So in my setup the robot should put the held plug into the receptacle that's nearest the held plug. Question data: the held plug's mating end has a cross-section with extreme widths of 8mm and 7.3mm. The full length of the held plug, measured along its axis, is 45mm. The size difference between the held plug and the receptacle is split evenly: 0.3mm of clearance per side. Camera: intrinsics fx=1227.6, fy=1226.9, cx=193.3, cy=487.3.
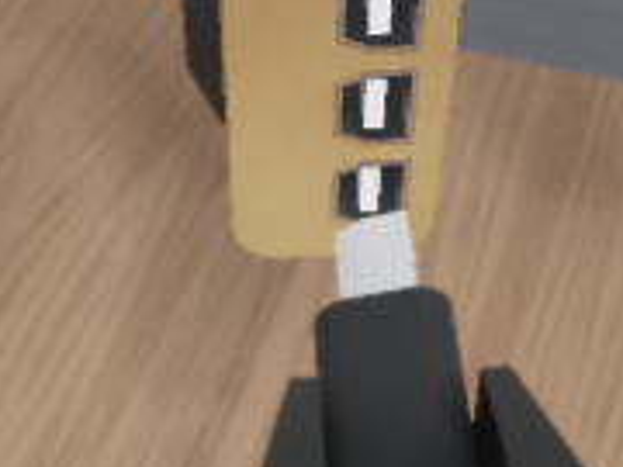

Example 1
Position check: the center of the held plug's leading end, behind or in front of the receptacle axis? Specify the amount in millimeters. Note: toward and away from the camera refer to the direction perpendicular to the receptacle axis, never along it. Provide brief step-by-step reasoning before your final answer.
Tip at [375, 246], receptacle at [375, 108]
Gap along the axis ≈ 26.3 mm
Pushed straight in, it lands at [358, 97]
Its miss has a component of 13.4 px toward the viewer
Scale that way ≈ 7.41 px/mm
Offset = 13.4 / 7.41 = 1.8 mm
Answer: In front, 1.8 mm

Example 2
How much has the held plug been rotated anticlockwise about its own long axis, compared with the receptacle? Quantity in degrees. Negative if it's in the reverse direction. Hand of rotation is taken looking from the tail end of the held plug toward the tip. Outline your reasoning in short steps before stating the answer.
Across its tip, its midline runs from [339, 253] to [410, 239]
Matched to the receptacle, that would run from [339, 247] to [411, 245]
So it's rolled about 12° anticlockwise
Answer: 12
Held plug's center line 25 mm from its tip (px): [396, 429]
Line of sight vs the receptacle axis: 34°
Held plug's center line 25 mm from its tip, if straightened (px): [396, 428]
